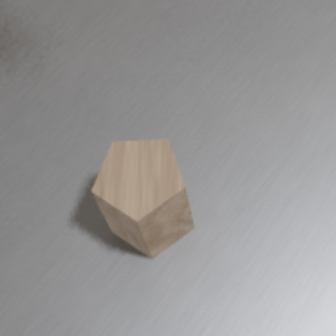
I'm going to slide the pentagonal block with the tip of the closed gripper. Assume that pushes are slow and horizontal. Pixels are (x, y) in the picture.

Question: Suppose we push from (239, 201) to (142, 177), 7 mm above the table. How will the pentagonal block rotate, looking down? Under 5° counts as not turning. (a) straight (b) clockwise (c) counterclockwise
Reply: c

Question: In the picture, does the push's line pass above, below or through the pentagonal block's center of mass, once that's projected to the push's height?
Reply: Above it

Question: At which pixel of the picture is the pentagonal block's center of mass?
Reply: (146, 197)

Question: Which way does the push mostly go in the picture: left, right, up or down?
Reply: left
